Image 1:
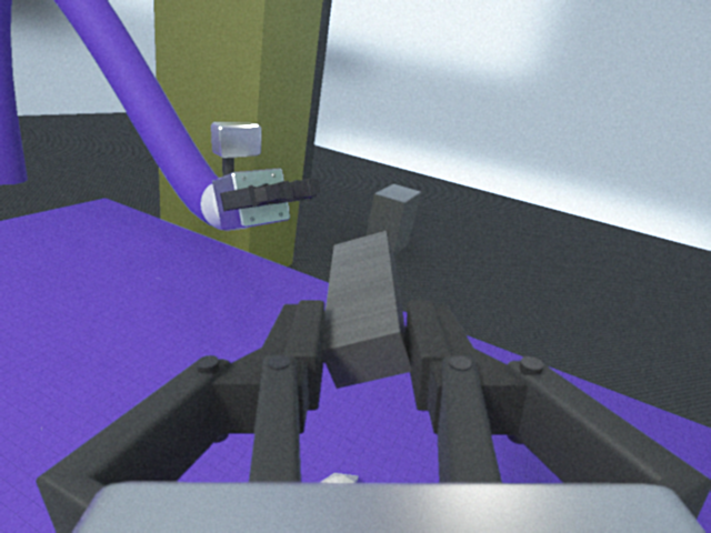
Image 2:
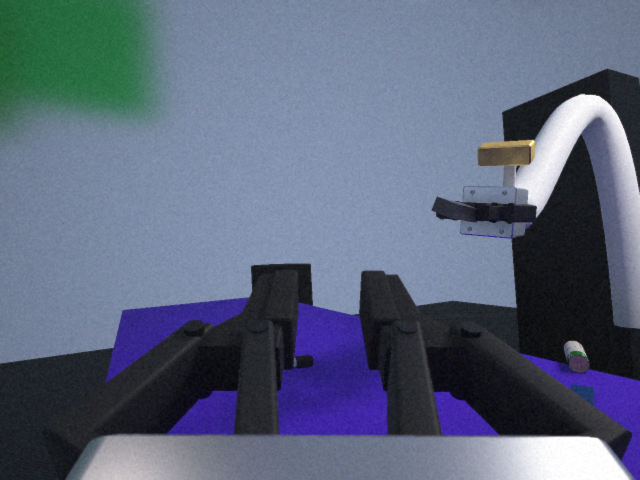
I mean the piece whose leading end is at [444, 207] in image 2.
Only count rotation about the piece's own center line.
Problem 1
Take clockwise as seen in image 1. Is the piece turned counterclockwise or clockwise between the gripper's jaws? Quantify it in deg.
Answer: 18 degrees counterclockwise
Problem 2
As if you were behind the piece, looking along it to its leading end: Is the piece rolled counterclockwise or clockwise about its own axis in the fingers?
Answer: counterclockwise
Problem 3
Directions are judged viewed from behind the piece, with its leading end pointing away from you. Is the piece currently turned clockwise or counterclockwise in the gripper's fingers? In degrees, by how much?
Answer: 18 degrees counterclockwise
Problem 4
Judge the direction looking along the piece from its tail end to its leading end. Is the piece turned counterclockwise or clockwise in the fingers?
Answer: counterclockwise
